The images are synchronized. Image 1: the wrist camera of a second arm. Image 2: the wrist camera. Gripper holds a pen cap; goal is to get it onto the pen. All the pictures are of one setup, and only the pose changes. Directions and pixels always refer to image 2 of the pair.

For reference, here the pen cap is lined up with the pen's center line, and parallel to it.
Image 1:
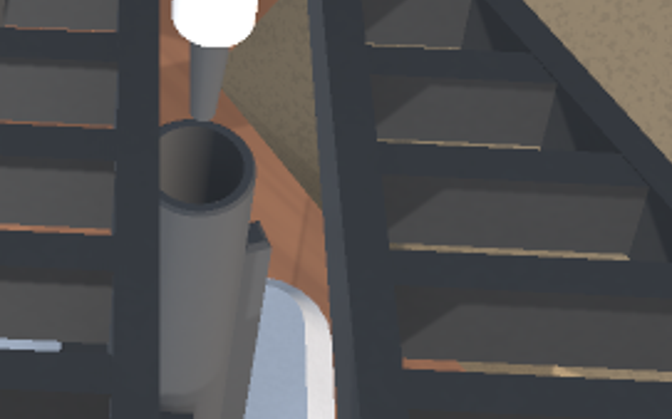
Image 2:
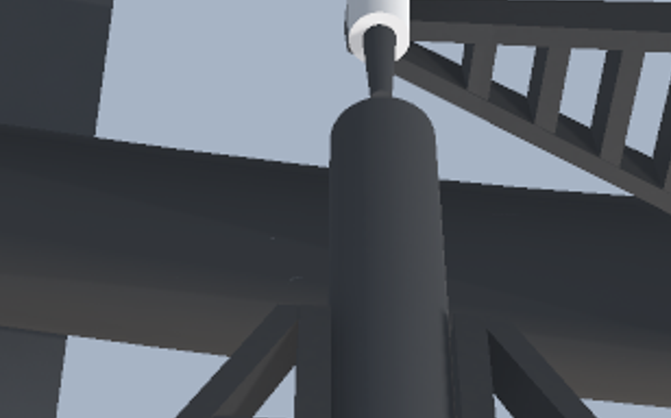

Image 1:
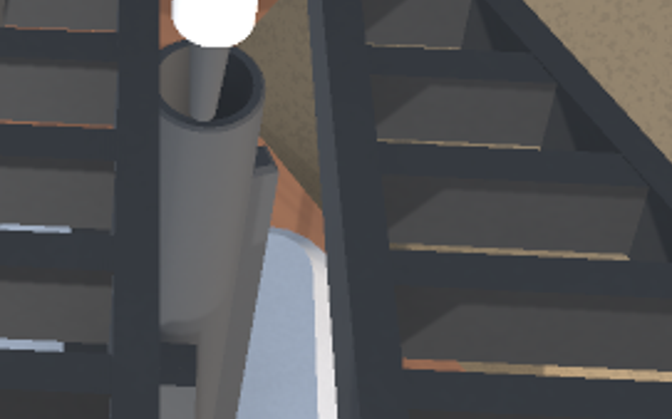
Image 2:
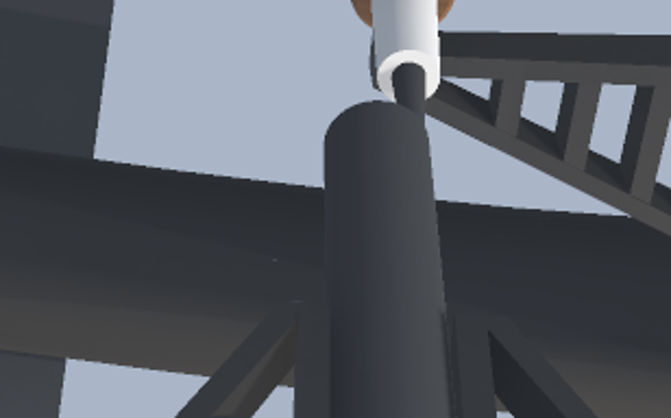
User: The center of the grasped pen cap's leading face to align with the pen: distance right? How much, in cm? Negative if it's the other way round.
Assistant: 0.3

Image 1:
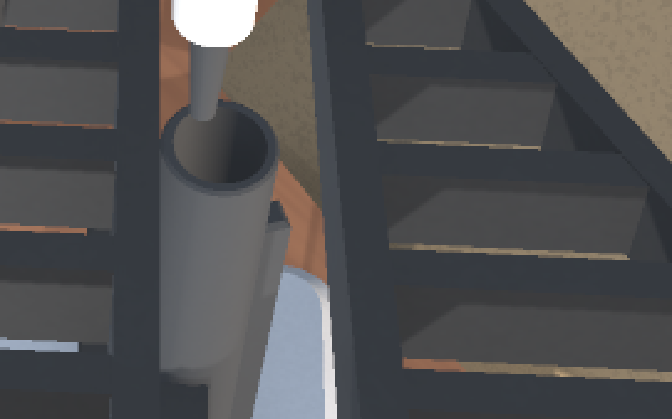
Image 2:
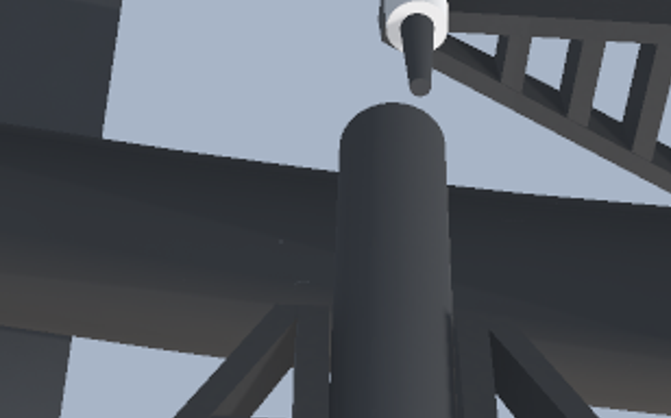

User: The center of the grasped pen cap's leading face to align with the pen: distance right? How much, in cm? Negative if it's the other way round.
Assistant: 0.3

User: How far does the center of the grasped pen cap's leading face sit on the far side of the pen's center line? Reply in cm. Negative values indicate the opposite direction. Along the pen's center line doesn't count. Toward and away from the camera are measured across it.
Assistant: 0.2

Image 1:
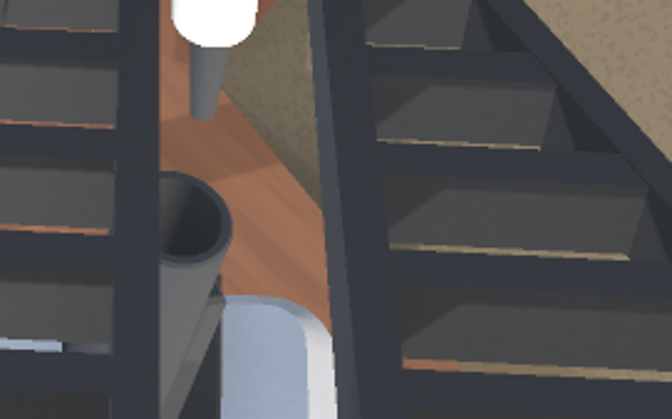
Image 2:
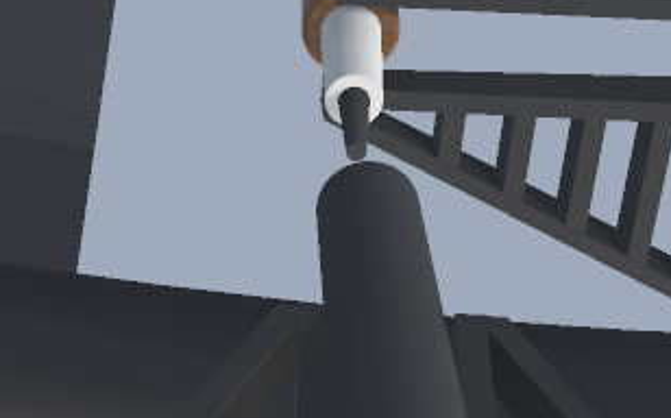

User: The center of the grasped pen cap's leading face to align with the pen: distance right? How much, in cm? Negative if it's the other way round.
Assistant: -0.1

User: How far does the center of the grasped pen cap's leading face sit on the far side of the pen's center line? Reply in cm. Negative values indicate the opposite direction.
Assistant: -0.1
